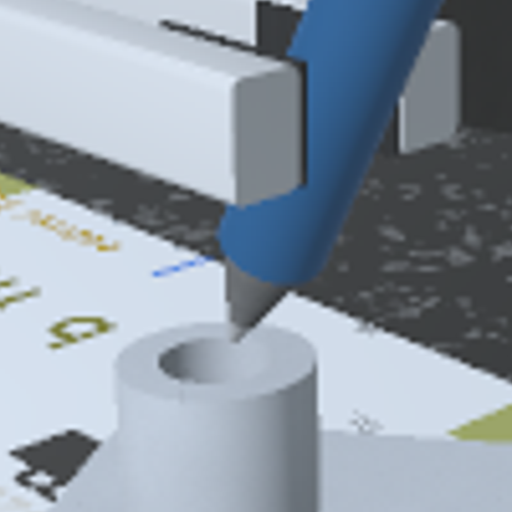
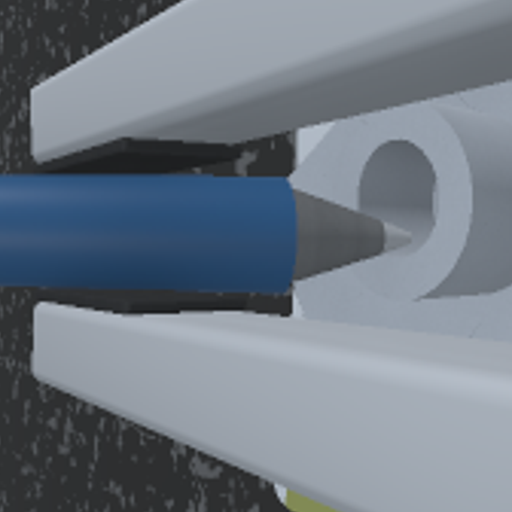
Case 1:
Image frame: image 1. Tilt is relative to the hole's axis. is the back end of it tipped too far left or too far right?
right
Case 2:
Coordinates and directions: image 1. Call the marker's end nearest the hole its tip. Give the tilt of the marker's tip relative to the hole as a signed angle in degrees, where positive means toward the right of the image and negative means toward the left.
-17°
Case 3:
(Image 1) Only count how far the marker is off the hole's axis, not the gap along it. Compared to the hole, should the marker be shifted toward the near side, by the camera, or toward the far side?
Toward the near side, 6.3 mm.
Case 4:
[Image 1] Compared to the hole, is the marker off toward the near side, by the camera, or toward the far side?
Toward the far side, 6.3 mm.
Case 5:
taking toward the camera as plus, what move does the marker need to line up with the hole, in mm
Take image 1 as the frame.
+6.3 mm
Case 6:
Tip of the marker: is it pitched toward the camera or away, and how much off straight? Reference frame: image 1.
Away, 23°
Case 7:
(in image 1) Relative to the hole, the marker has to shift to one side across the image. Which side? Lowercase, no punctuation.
left
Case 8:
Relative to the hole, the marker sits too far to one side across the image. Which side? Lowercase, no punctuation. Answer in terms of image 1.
right
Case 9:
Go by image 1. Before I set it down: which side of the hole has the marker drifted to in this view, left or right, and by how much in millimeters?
Right, 2.6 millimeters
